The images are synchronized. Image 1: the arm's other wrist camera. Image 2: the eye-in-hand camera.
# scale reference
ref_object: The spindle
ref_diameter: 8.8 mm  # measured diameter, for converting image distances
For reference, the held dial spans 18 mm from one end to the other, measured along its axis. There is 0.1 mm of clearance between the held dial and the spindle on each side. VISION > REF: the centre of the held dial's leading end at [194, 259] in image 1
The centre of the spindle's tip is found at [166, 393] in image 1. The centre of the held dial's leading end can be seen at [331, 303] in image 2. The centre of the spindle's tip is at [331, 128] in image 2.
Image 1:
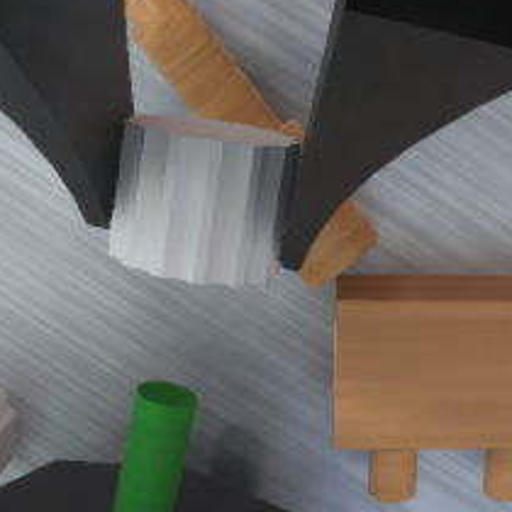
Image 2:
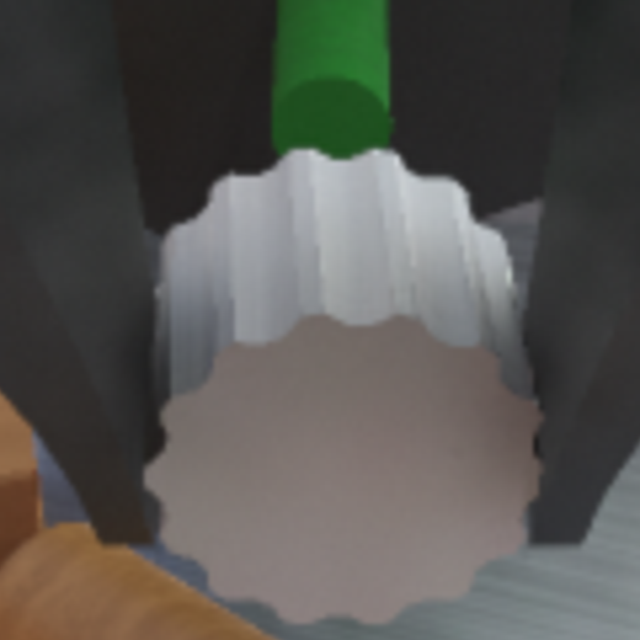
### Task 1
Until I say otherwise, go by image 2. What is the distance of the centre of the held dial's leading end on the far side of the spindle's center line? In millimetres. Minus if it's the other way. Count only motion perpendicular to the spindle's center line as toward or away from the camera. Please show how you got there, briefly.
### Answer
Image 2: leading end at [331, 303], spindle at [331, 128]
Image 1: leading end at [194, 259], spindle at [166, 393]
Let g be the gap along the axis, d the offset away from image 2's camera, and s the offset to the right in image 2
s ≈ 0.1 mm
In image 2 it looks 11.6 mm out along the axis: 0.5 g + 0.87 d = 11.6
In image 1 it looks 18.9 mm out along the axis: 0.92 g + 0.39 d + 0.03 s = 18.9
Solving: g = 19.7 mm, d = 2.0 mm
So: +2.0

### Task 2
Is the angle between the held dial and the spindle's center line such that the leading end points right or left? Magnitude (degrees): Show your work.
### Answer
Leading end at [331, 303]
10 mm back along its center line: [340, 394]
If it were straight, that would be at [331, 395]
The difference has a component of 9.3 px right
At about 16.01 px/mm, that's 9.3 / 16.01 = 0.6 mm
Its back end leans asin(0.6 / 10) = 3° that way, so its leading end points left
So: Left, 3°

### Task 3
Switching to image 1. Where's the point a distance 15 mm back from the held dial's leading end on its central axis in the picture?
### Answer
[209, 152]

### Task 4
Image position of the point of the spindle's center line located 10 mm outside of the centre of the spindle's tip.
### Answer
[179, 329]

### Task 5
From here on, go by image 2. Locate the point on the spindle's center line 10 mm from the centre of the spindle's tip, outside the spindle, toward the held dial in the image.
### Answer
[330, 200]

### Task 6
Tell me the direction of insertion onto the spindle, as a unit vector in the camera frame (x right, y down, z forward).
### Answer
[0.00, -0.64, 0.77]

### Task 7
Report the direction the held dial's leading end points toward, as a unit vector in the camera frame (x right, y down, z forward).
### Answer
[-0.06, -0.63, 0.77]

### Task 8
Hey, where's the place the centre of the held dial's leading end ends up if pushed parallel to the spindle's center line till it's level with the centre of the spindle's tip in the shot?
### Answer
[332, 152]

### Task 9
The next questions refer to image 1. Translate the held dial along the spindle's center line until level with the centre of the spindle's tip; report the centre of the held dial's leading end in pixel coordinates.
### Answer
[168, 388]

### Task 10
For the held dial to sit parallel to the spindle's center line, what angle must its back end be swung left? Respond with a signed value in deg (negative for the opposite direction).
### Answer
-3
